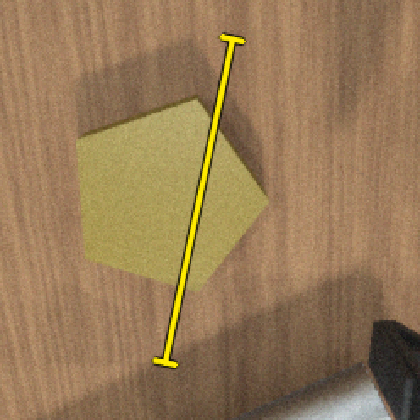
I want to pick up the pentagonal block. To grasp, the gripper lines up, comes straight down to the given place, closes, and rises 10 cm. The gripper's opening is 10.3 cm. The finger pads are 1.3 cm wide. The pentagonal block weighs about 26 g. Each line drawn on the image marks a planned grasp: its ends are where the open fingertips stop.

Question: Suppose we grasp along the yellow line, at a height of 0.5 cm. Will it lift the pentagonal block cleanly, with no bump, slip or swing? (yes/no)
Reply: yes
